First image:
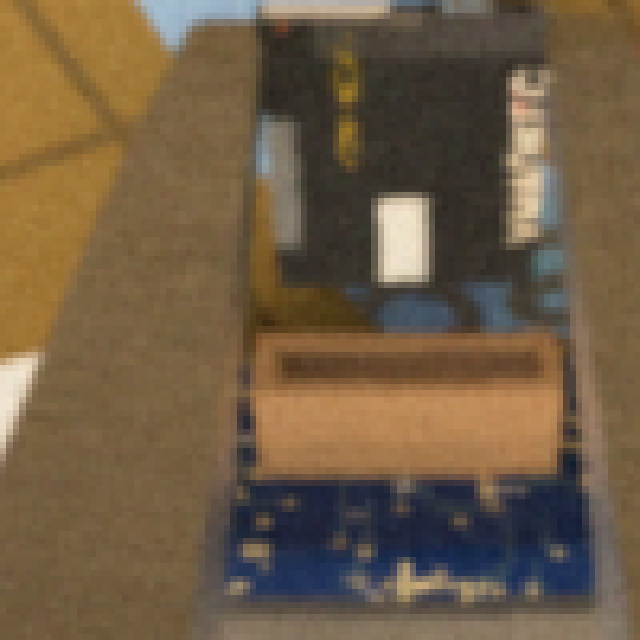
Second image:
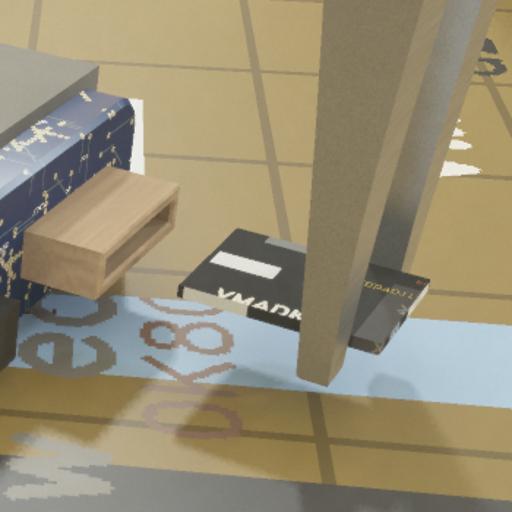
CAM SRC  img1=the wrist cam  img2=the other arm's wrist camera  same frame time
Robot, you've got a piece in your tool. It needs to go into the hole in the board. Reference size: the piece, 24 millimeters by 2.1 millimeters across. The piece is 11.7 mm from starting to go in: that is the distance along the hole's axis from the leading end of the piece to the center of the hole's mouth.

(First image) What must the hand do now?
It's lined up and straight, so slide it straight in.
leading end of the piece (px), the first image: (406, 279)
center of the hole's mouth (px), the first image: (407, 362)
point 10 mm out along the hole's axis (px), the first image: (406, 294)
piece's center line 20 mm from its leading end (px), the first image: (404, 119)
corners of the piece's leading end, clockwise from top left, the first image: (280, 272), (532, 268), (534, 284), (278, 288)
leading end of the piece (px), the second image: (207, 261)
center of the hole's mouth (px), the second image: (140, 240)
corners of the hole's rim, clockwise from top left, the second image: (107, 260), (173, 201), (171, 222), (104, 282)
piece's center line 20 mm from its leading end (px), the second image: (328, 294)
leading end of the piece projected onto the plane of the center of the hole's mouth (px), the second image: (140, 242)
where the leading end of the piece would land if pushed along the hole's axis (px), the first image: (407, 359)
